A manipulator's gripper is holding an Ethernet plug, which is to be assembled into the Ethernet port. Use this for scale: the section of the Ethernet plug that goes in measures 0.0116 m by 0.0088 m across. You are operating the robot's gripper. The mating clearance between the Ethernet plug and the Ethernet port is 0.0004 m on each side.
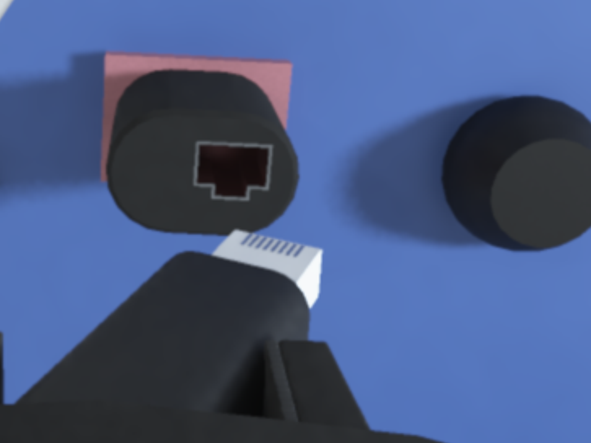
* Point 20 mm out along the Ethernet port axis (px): (243, 207)
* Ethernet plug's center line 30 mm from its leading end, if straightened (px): (317, 393)
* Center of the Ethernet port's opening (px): (232, 165)
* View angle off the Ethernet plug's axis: 31 degrees
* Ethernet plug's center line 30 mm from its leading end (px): (179, 380)
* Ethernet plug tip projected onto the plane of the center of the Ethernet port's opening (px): (245, 162)
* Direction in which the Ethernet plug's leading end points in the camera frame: [0.47, -0.25, 0.85]
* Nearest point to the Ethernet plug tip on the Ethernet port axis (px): (259, 265)
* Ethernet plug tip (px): (276, 261)
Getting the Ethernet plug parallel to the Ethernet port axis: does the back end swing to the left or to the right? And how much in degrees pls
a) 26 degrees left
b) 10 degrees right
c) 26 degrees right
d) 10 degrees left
c
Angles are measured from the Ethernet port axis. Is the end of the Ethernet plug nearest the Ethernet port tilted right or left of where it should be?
right
